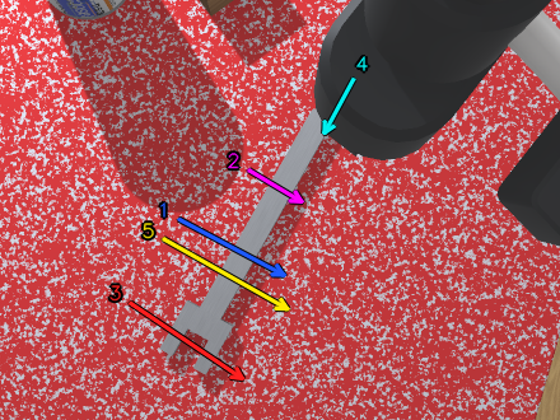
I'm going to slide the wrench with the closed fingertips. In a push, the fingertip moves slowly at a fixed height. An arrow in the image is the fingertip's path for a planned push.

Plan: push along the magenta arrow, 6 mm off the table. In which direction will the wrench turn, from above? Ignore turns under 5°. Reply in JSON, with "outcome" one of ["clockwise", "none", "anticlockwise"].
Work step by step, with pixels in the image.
The push goes from (249, 170) to (301, 201).
In the image, it goes mostly right.
The center of mass is at (247, 248).
The push's line passes above the center of mass.
Pushing right, above the center of mass, turns it clockwise.
Answer: {"outcome": "clockwise"}
